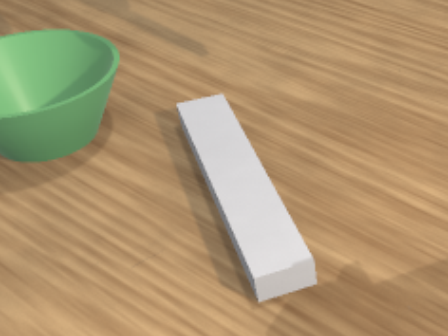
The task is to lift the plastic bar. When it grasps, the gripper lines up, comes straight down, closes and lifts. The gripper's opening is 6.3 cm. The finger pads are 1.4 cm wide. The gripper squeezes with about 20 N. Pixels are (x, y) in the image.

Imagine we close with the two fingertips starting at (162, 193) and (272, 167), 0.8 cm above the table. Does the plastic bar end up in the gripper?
Yes.
